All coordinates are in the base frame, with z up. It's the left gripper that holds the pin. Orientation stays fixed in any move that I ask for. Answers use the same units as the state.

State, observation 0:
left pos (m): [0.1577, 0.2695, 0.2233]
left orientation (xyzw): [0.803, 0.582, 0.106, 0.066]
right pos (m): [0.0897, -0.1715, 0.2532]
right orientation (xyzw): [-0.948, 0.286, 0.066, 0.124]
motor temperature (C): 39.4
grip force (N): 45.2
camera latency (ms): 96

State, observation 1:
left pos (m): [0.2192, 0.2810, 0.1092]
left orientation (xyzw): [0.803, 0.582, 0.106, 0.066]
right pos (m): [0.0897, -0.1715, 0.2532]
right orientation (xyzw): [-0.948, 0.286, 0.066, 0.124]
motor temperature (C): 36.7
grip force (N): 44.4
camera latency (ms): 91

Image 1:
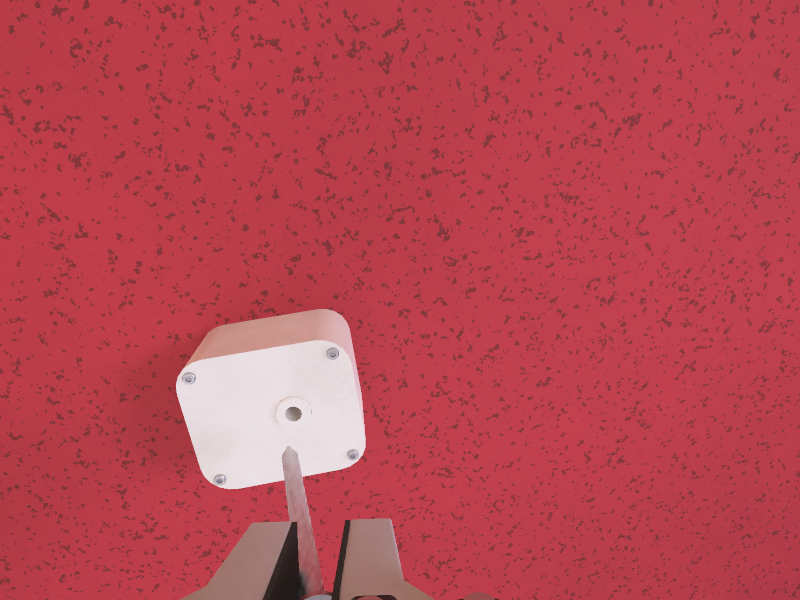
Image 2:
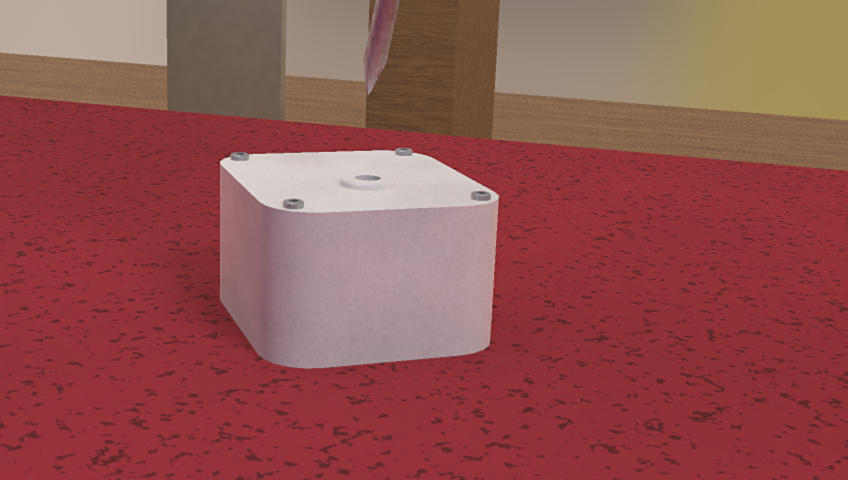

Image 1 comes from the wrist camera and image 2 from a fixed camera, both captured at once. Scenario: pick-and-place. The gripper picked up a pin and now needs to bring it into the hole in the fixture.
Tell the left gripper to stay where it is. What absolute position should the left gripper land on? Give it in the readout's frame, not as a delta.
[0.2192, 0.2810, 0.1092]

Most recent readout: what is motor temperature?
36.7 C

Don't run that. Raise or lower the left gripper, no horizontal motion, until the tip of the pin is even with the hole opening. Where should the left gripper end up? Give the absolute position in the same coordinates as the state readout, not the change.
[0.2192, 0.2810, 0.0910]
